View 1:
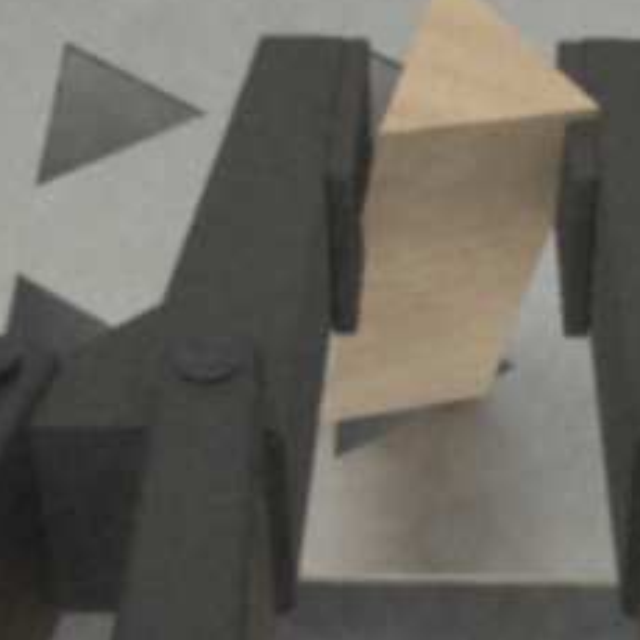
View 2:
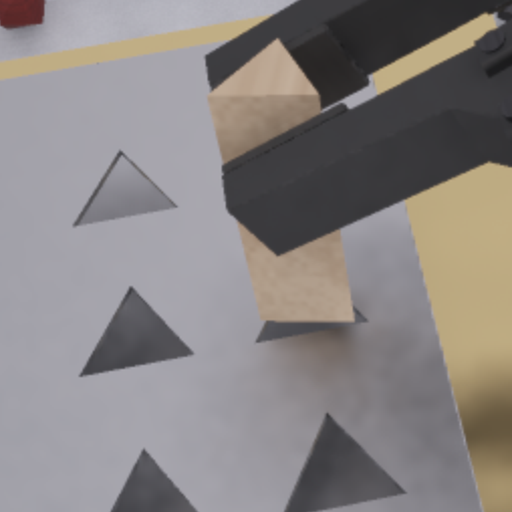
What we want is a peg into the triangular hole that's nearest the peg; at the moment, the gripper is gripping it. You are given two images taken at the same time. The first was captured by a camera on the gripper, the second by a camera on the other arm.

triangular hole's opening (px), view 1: [398, 364]
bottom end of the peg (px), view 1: [393, 364]
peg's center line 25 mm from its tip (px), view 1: [422, 259]
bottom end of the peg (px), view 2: [311, 301]
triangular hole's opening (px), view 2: [307, 305]
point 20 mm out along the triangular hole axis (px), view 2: [295, 249]
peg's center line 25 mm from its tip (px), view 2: [294, 215]
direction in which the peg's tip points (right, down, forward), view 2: [0.08, 0.68, 0.73]
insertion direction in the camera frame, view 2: [0.05, 0.56, 0.82]
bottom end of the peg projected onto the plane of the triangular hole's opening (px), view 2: [312, 306]
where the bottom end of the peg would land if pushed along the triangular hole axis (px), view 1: [394, 371]
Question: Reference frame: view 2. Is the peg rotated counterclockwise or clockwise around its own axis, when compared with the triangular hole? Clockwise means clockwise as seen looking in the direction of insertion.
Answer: clockwise
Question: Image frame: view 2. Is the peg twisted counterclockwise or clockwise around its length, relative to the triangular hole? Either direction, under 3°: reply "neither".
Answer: clockwise
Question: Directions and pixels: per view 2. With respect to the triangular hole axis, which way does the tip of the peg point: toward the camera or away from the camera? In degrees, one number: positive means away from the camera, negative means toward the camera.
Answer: -9
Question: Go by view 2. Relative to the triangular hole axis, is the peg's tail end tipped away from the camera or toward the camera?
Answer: away
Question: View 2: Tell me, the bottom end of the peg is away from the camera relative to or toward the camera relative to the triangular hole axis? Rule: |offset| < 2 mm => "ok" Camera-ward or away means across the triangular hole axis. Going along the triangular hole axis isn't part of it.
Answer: ok
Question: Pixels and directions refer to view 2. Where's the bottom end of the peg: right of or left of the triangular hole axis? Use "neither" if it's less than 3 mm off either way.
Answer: neither
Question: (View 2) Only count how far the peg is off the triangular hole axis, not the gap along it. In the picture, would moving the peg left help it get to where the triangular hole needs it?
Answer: Yes
